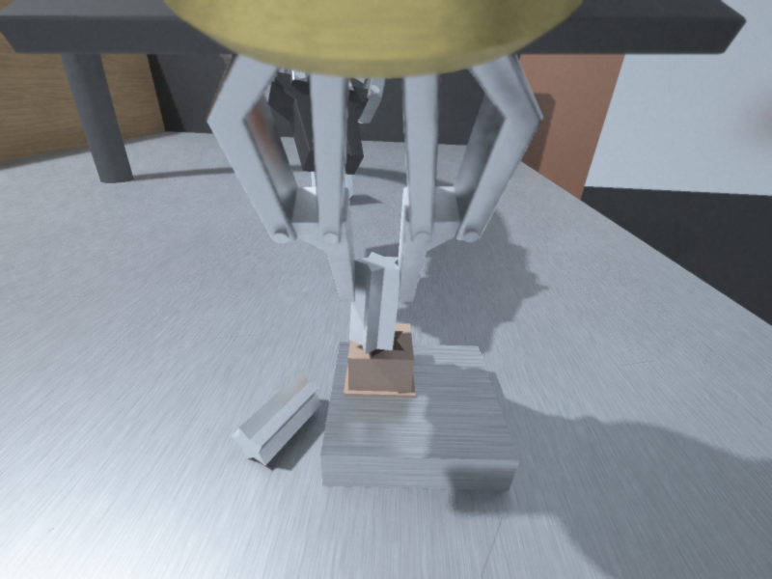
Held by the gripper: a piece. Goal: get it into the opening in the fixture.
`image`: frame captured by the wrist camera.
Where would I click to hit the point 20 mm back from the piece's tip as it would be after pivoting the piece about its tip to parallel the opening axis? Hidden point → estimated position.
(373, 303)
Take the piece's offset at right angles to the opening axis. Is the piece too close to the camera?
Yes.
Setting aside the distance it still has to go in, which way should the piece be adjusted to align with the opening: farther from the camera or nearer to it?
Farther
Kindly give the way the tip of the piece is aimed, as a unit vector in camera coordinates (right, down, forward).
[-0.08, 0.88, 0.47]
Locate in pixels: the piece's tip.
(372, 340)
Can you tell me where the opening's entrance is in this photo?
(381, 339)
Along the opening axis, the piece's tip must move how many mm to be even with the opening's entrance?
4 mm
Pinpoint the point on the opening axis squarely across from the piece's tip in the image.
(381, 333)
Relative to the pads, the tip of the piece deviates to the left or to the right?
Left
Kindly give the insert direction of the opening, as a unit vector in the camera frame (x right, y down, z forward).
[-0.04, 0.87, 0.50]
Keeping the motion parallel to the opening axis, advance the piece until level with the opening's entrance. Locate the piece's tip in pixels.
(372, 347)
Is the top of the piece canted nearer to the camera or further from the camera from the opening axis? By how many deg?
2 degrees further
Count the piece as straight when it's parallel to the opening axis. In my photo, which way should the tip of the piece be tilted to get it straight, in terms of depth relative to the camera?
Away from the camera
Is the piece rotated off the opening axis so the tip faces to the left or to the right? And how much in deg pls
3 degrees left
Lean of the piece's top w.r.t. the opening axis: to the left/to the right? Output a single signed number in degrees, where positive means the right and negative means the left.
3
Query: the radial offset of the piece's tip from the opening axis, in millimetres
7
